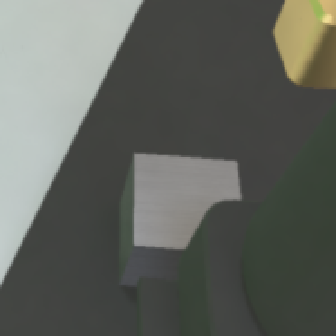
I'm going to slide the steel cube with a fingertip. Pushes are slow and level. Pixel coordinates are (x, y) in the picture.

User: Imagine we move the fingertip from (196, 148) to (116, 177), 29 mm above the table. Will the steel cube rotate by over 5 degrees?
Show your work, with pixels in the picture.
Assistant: In the picture, it goes mostly left.
The center of mass is at (176, 225). Projected to the push's height, it's at (180, 215).
The push's line passes above the center of mass.
Pushing left, above the center of mass, turns it counterclockwise.
Answer: Yes
